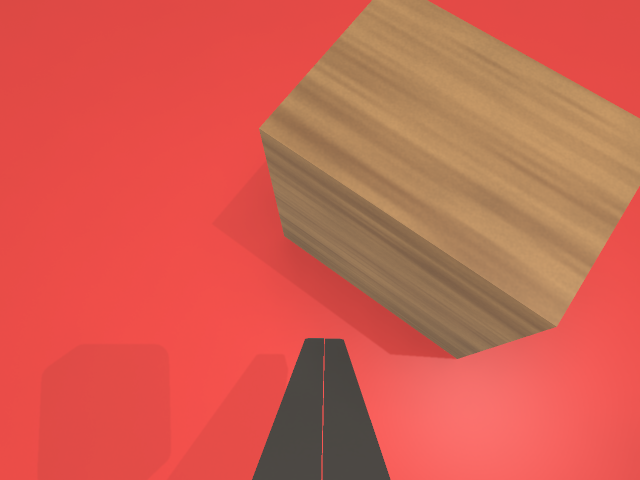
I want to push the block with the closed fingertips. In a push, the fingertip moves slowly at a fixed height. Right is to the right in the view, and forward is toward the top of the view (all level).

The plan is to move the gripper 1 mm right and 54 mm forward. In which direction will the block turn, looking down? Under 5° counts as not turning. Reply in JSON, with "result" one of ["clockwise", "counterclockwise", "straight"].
{"result": "clockwise"}

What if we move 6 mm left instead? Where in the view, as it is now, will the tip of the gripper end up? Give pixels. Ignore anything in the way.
(300, 346)

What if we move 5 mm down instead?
(324, 348)

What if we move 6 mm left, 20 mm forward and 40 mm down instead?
(306, 301)

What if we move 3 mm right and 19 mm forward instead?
(333, 274)

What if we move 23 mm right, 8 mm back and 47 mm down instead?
(389, 385)

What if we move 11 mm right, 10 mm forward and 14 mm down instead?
(362, 317)
